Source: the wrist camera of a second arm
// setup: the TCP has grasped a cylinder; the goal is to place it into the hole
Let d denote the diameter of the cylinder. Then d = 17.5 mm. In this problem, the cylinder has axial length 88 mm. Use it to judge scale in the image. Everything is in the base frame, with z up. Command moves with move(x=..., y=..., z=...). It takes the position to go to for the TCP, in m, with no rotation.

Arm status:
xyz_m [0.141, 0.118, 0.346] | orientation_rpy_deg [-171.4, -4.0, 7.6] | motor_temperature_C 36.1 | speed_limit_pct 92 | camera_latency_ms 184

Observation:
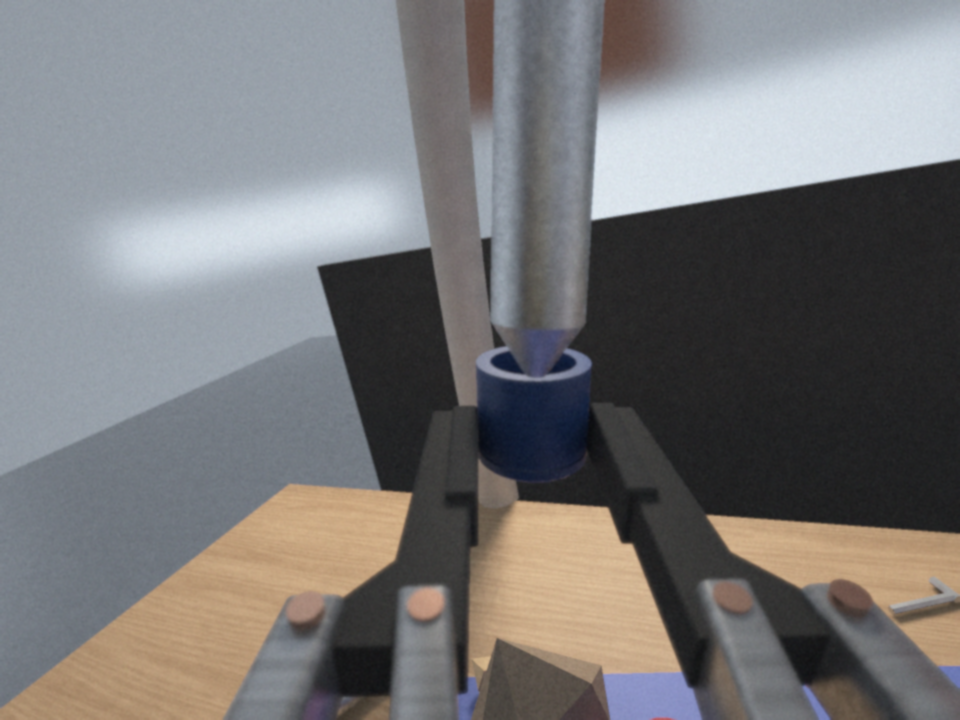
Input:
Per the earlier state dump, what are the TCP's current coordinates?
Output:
[0.141, 0.118, 0.346]
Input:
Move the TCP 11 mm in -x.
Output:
move(x=0.130, y=0.118, z=0.346)
